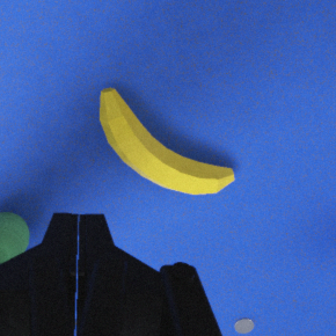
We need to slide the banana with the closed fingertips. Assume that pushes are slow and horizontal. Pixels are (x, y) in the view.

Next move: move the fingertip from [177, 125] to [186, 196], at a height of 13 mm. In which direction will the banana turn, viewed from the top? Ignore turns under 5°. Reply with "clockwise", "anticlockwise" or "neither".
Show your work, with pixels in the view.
In the view, it goes mostly down.
The center of mass is at [158, 156].
The push's line passes right of the center of mass.
Pushing down, right of the center of mass, turns it clockwise.
Answer: clockwise
